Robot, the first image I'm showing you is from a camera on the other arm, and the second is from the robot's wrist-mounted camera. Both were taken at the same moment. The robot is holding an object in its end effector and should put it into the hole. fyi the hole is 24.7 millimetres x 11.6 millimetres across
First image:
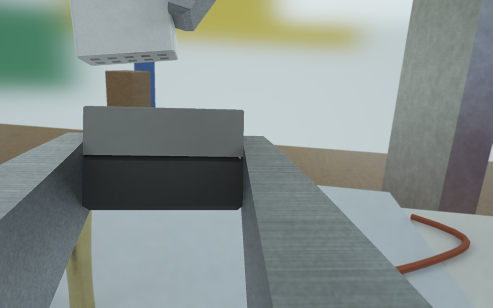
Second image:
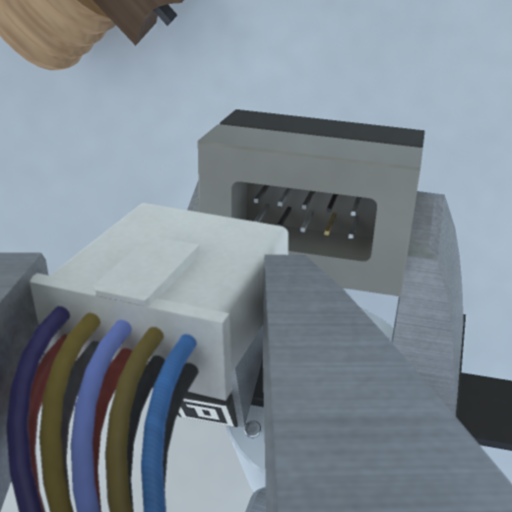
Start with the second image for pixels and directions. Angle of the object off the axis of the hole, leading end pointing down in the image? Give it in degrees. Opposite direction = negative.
-3
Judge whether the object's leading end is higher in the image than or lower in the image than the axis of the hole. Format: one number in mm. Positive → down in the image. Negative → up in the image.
-1.0
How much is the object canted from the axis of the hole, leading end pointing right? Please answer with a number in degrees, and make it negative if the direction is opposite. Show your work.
Leading end at (213, 246)
20 mm back along its center line: (148, 316)
If it were straight, that would be at (163, 312)
The difference has a component of 16.8 px left
At about 7.51 px/mm, that's 16.8 / 7.51 = 2.2 mm
Its back end leans asin(2.2 / 20) = 6° that way, so its leading end points right
So: 6
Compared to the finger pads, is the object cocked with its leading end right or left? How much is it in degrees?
right, 21°
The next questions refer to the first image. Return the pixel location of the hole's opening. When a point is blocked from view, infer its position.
(172, 113)
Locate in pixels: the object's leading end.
(130, 58)
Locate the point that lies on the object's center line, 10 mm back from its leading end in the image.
(126, 20)
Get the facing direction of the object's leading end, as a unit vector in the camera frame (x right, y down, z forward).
[0.09, 0.99, 0.07]
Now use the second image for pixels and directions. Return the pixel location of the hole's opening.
(301, 221)
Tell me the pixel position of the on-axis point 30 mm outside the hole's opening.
(256, 311)
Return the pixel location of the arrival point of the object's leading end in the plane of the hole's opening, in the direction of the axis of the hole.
(239, 211)
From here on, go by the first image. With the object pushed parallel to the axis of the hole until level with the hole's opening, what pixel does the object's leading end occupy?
(130, 112)
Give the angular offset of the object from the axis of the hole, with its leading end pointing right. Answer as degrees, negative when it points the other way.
7
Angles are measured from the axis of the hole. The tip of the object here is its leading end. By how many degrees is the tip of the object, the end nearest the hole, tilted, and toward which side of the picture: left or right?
7° to the right
